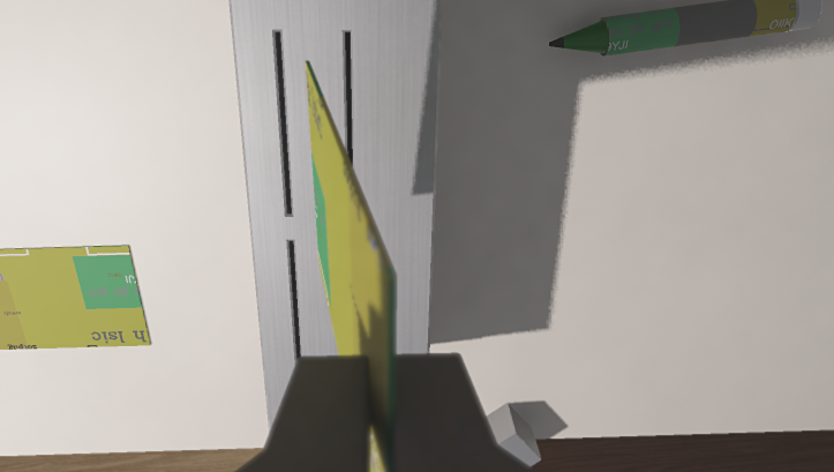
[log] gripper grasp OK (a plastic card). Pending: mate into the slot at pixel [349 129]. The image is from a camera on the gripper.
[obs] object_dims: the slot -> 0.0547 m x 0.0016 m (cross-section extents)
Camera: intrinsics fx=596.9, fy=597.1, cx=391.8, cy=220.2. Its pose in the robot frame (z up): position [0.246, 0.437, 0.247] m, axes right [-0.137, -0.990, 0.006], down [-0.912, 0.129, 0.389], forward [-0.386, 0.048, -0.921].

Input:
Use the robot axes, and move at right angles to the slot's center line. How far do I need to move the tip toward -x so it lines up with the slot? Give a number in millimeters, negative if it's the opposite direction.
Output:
-1.2

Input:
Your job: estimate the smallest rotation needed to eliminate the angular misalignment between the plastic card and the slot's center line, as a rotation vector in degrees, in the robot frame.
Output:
[-11, 8, 0]

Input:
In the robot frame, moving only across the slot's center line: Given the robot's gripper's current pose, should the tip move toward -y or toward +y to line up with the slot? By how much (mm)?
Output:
-y, 6.9 mm

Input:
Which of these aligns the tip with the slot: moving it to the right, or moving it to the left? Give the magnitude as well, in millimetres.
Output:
right, 5.7 mm

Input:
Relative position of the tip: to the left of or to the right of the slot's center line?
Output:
left

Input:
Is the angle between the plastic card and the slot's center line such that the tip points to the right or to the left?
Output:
left

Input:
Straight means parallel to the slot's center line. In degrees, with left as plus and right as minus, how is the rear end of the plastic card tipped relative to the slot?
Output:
-14°

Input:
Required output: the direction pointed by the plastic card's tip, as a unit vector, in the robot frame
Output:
[0.14, 0.20, -0.97]

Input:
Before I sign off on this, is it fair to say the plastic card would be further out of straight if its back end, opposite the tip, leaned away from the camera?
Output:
Yes

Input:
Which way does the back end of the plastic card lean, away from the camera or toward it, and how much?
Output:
Away from the camera, 2 degrees.

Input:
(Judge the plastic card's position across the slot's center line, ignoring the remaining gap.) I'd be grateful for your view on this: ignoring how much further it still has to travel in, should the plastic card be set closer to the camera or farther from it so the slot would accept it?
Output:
closer

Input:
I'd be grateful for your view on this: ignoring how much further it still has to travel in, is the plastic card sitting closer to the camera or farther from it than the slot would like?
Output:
farther

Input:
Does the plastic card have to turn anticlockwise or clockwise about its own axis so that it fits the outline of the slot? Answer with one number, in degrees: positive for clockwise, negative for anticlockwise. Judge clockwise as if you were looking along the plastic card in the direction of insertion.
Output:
1
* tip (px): (314, 170)
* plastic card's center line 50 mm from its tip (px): (346, 288)
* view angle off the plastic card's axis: 25°
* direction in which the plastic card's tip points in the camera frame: [-0.22, -0.48, 0.85]

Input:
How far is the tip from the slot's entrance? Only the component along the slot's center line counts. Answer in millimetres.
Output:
Can't tell exactly when looking along the axis: roughly 29 to 47 mm. A look from the side would help.
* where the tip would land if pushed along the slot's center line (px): (327, 136)
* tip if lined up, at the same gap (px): (341, 162)
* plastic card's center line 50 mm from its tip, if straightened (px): (280, 263)
